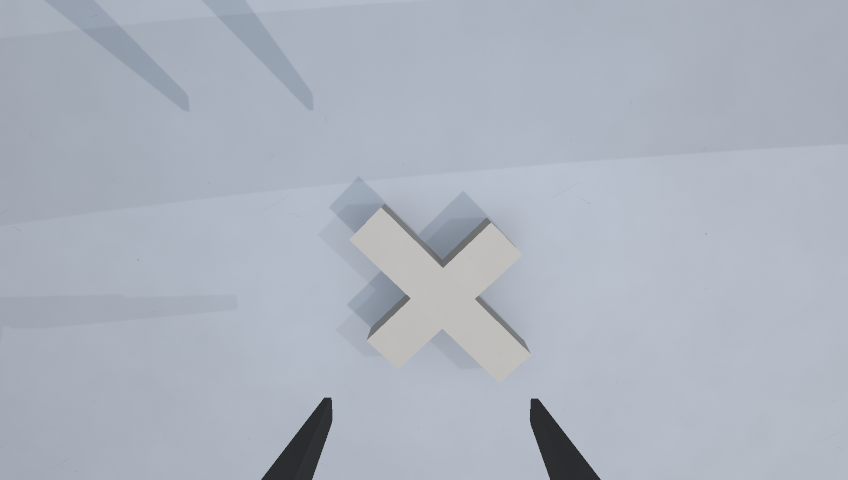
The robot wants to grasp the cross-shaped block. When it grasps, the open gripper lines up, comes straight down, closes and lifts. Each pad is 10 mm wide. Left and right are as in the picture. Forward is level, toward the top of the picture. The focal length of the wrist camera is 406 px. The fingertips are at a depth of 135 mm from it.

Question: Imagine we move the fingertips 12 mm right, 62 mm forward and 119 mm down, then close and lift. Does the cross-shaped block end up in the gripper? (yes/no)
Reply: no

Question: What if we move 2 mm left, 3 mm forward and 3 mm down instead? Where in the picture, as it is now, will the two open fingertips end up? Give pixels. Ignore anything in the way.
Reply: (329, 394) and (523, 395)

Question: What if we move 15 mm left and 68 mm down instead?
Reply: (333, 324) and (466, 325)

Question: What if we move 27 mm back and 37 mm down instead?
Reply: (355, 411) and (506, 412)

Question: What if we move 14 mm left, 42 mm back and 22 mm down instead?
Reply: (316, 466) and (478, 467)
